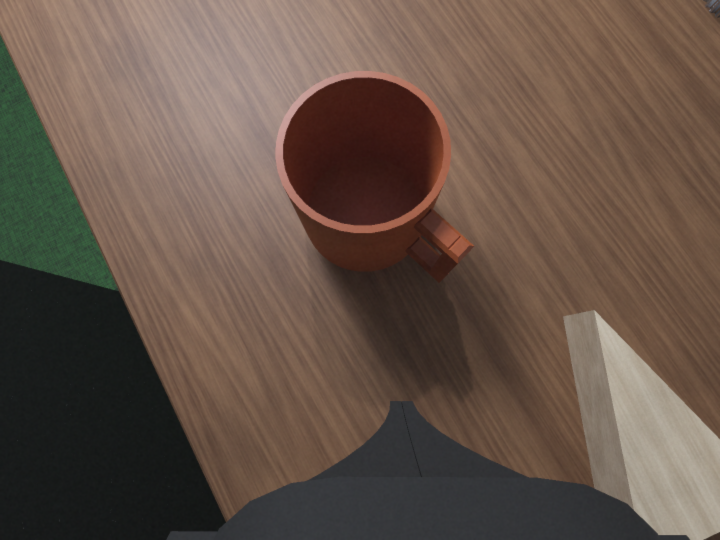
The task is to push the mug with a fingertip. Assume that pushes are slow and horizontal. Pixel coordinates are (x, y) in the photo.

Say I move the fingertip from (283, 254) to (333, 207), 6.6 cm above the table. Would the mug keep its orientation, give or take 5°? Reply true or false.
true
